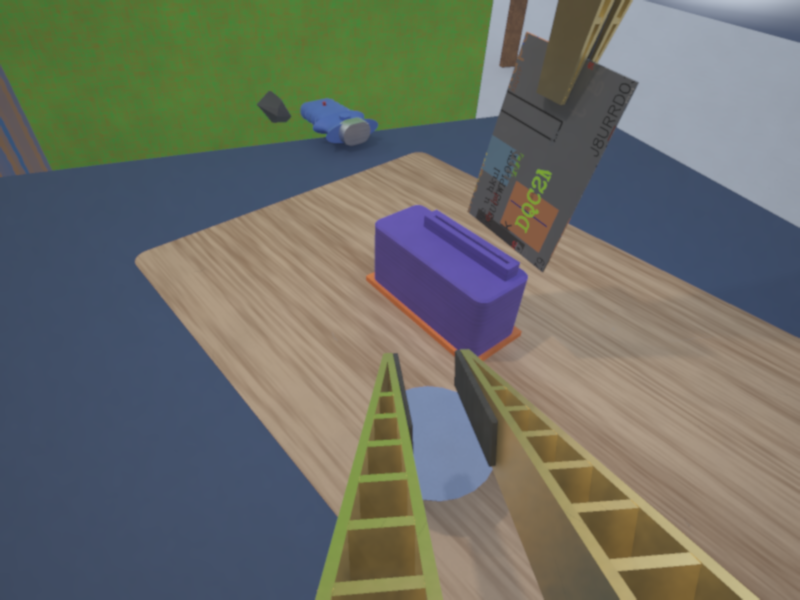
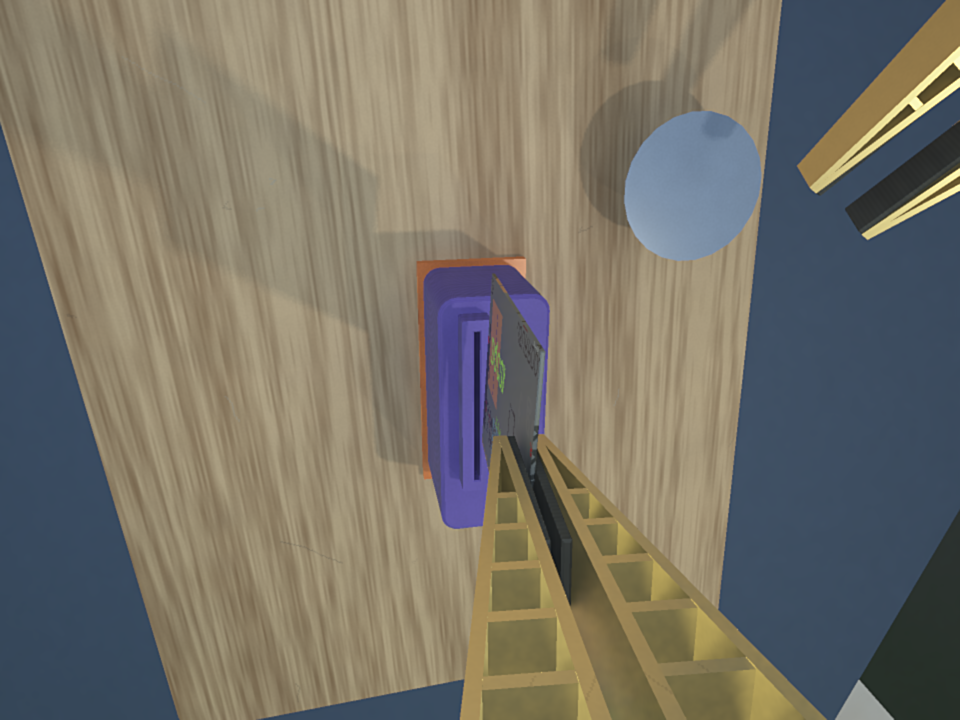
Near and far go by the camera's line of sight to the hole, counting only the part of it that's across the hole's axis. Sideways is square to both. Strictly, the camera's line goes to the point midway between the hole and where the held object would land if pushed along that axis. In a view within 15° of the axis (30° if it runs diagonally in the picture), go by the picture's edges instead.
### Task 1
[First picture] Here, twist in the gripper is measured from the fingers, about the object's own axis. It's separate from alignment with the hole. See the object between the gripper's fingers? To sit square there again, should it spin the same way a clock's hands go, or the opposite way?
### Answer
It should spin the opposite way to a clock's hands, by 4°.
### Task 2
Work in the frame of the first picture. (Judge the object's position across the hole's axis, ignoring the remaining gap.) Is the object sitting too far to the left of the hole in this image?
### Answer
No
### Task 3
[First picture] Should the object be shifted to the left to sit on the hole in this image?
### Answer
Yes
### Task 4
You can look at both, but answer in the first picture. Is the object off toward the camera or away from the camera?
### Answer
toward the camera
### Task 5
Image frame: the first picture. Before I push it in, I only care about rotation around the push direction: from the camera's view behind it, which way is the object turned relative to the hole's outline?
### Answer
Clockwise
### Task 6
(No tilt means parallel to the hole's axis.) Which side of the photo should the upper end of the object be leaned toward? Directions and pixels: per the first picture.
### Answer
The left.
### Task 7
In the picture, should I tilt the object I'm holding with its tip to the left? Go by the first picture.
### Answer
No
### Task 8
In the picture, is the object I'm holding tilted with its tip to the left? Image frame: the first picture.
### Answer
Yes
